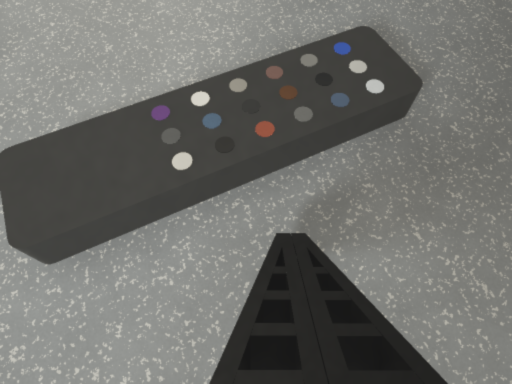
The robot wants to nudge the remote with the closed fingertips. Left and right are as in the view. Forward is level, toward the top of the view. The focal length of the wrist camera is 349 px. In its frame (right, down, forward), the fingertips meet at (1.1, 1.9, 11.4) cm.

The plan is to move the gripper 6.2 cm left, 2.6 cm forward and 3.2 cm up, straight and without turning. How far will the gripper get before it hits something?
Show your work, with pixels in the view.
Path of the gripper's tip: (290, 250) to (75, 127)
Height above the table: 0.9 cm to 4.0 cm
Nothing is in the way.
Answer: All the way
